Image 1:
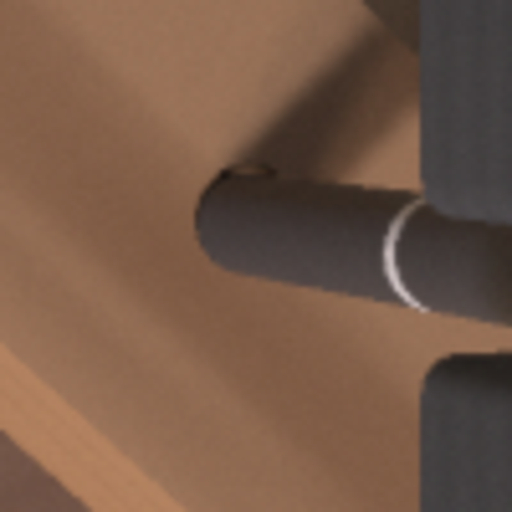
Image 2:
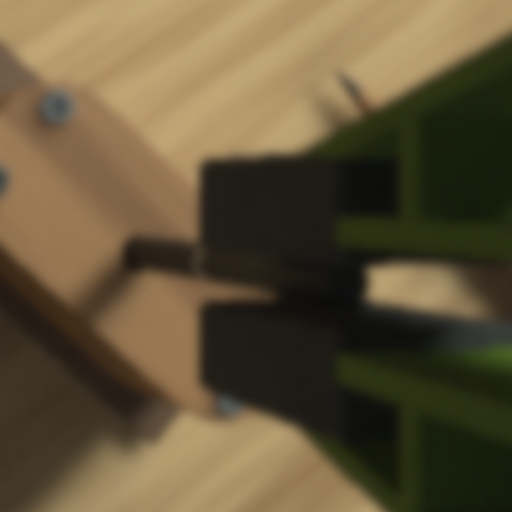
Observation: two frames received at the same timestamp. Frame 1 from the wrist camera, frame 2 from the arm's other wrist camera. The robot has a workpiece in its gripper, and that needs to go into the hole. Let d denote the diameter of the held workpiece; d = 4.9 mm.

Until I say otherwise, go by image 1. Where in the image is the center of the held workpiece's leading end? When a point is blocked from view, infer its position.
(243, 223)

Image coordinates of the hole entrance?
(247, 218)

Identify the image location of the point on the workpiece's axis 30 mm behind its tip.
(489, 260)

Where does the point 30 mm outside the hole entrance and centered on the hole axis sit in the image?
(492, 254)

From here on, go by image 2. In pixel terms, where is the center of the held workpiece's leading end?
(144, 252)

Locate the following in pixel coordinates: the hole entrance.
(138, 253)

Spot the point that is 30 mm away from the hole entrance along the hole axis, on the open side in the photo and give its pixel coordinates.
(224, 266)

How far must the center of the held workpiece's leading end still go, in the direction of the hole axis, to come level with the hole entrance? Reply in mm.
1.1 mm

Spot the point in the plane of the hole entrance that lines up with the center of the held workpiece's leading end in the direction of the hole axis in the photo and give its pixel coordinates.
(142, 252)

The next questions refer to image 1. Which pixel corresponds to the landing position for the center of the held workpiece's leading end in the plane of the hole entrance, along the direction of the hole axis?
(236, 222)

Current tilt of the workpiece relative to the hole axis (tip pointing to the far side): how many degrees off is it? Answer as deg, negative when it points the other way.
0

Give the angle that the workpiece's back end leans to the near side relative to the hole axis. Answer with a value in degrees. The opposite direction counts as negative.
0
